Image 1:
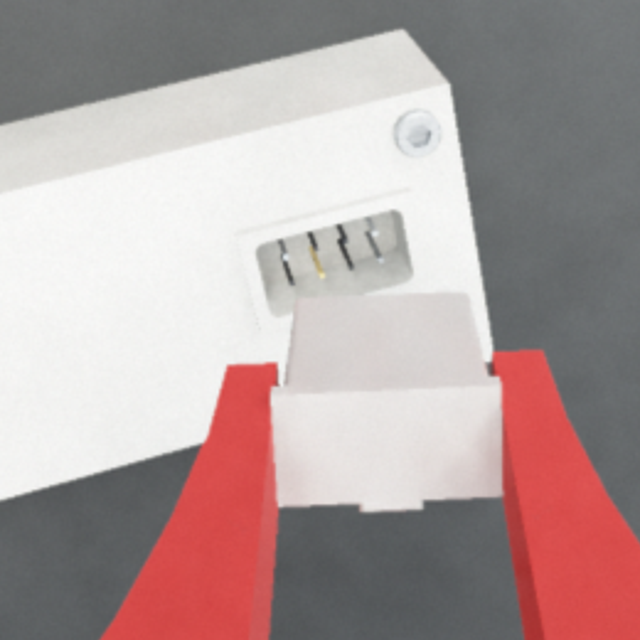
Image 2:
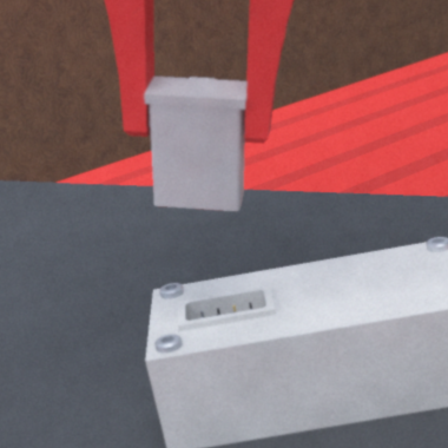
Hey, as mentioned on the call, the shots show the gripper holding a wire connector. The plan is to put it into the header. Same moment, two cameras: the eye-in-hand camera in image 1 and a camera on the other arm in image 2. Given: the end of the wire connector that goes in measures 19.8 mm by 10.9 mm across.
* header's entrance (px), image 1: (335, 263)
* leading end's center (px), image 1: (384, 338)
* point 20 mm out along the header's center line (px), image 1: (366, 336)
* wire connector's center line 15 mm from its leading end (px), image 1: (386, 396)
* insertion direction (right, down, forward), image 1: [-0.23, -0.36, 0.90]
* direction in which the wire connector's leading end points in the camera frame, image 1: [-0.03, -0.25, 0.97]
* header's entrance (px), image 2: (225, 305)
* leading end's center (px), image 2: (199, 199)
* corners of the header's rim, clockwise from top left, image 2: (185, 302), (263, 289), (267, 307), (185, 321)
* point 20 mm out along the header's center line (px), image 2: (210, 230)
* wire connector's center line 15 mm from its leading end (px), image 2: (198, 136)
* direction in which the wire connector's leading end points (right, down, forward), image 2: [-0.02, 0.80, 0.61]
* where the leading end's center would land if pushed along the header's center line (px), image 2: (221, 313)
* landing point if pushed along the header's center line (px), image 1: (336, 230)
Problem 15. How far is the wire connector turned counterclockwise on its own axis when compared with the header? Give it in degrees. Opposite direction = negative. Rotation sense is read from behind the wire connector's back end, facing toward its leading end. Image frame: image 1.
-9
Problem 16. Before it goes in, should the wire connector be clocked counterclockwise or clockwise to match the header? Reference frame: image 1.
counterclockwise
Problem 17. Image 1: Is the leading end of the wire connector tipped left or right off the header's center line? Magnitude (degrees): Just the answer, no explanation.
8° right
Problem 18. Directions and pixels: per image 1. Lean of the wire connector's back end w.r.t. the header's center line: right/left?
left
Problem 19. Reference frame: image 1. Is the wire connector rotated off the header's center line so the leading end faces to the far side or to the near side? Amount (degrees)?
11° to the far side
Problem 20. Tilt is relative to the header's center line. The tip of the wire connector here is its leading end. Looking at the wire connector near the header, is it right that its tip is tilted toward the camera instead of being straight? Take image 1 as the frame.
No
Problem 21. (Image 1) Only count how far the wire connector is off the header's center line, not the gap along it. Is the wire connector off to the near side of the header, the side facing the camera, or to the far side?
near
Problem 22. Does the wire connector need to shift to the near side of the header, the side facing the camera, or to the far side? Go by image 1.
far
